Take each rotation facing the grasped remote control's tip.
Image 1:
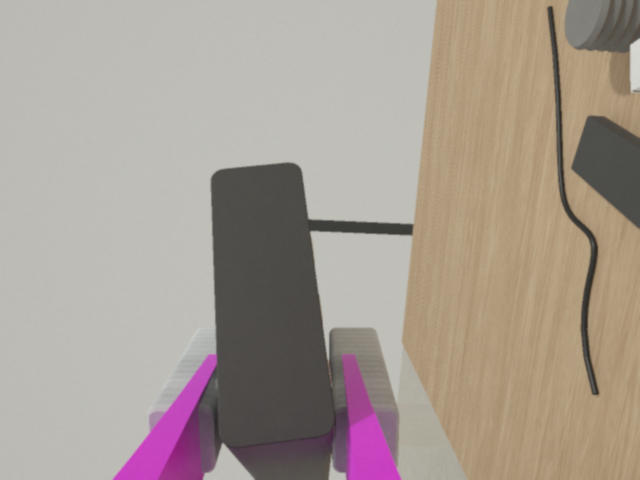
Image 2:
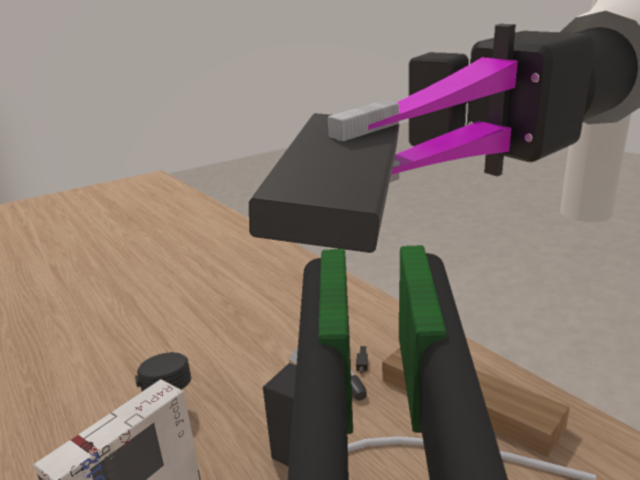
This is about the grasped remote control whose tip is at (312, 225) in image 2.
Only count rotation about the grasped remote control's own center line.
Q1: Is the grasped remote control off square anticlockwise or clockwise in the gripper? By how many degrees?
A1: Clockwise, 7 degrees
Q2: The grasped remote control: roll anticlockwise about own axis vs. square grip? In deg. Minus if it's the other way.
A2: -7
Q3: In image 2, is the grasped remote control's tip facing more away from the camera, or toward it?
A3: Toward
